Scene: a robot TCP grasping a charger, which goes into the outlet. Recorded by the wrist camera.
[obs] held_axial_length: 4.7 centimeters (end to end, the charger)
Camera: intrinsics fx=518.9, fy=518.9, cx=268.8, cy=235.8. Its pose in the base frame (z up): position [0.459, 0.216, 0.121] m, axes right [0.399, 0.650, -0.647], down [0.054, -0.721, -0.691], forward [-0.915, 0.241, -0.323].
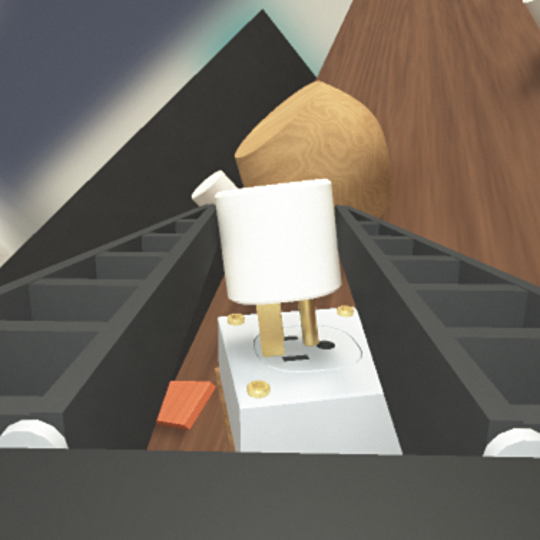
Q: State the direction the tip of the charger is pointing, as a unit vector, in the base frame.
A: [0.00, -0.61, -0.79]
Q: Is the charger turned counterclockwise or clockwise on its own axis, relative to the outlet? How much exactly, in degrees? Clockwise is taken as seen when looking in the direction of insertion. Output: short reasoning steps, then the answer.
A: Across its tip, its midline runs from (263, 349) to (319, 343)
Matched to the outlet, that would run from (264, 351) to (318, 341)
So it's rolled about 12° clockwise
=> clockwise, 12°
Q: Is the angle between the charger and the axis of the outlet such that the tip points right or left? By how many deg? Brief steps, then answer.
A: Tip at (291, 346)
30 mm back along its center line: (279, 246)
If it were straight, that would be at (293, 249)
The difference has a component of 14.6 px left
At about 3.52 px/mm, that's 14.6 / 3.52 = 4.1 mm
Its back end leans asin(4.1 / 30) = 8° that way, so its tip points right
=> right, 8°
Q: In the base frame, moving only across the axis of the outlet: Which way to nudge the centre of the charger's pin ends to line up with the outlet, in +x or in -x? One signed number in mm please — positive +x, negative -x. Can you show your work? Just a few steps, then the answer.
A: Move right ≈ 4.6 mm, along [0.46, 0.61, -0.64]
Move away from the camera ≈ 4.7 mm, along [-0.87, 0.47, -0.17]
x: 4.6 × 0.46 + 4.7 × -0.87 = -2.0 mm
=> -2.0
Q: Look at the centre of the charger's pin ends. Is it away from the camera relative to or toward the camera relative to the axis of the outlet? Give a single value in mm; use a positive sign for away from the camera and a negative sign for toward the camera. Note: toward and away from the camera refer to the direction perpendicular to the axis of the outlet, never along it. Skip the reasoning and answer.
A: -4.7
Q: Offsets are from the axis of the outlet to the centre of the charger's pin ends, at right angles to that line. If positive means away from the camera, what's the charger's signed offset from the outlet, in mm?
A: -4.7 mm
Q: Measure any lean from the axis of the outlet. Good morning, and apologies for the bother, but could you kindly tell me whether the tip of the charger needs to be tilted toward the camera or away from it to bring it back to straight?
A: Away
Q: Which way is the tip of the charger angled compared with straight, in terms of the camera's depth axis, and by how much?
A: Toward the camera, 8°
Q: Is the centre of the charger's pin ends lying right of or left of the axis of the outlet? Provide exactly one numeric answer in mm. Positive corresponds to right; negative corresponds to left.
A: -4.6
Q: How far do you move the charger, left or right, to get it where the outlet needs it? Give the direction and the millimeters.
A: 4.6 mm right
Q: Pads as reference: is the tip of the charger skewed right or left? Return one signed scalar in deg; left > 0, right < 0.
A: -7
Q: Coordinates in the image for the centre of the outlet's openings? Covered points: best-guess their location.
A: (306, 346)
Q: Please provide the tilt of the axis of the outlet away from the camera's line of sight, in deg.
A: 63°
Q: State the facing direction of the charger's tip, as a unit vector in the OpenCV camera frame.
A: [0.12, 0.99, 0.11]
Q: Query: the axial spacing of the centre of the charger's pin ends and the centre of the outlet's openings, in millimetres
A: 2.2 mm
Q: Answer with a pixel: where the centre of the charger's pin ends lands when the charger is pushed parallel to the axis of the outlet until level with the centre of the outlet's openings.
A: (291, 353)
